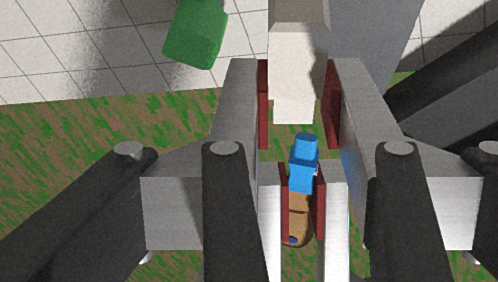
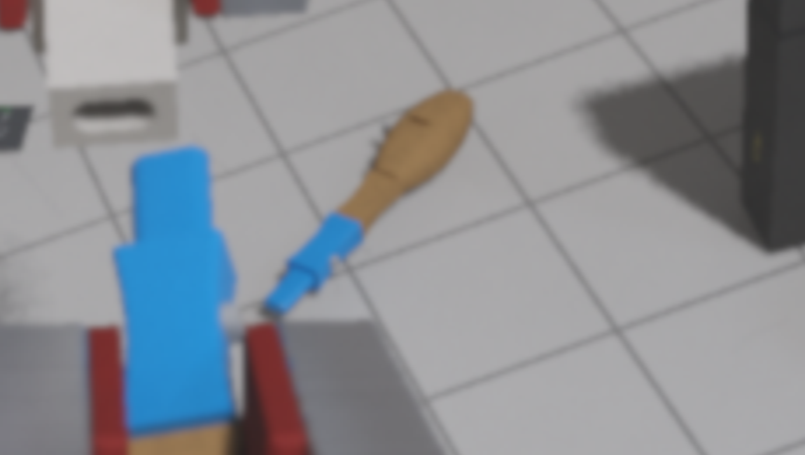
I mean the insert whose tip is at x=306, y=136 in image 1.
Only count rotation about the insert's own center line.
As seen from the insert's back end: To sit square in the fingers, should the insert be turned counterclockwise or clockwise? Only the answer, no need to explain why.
Clockwise
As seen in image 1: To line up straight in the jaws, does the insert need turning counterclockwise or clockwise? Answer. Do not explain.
Counterclockwise
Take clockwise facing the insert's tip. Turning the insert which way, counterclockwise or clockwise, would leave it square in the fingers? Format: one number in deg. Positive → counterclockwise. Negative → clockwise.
15
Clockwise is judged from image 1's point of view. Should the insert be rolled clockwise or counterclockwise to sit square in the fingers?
Counterclockwise
